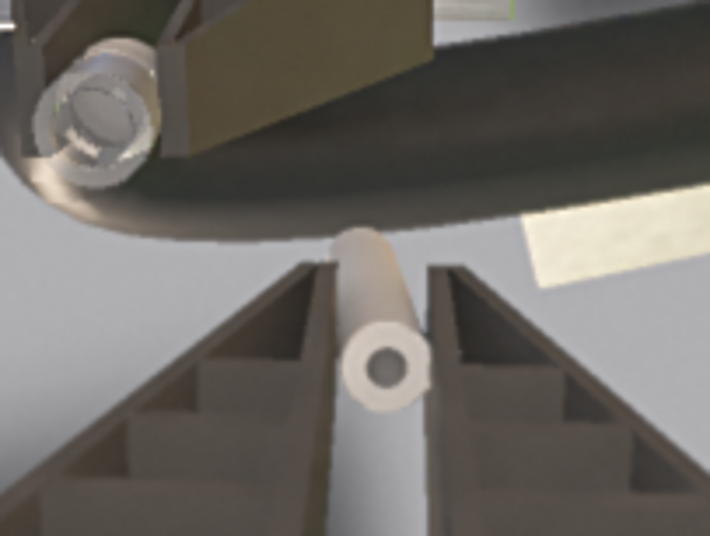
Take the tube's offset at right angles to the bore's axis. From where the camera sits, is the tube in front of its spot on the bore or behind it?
behind
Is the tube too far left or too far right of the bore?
right
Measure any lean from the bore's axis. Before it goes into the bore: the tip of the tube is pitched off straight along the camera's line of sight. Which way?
Away from the lens
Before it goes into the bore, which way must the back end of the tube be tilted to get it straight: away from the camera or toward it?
The back end must be tilted 7° away from the camera.
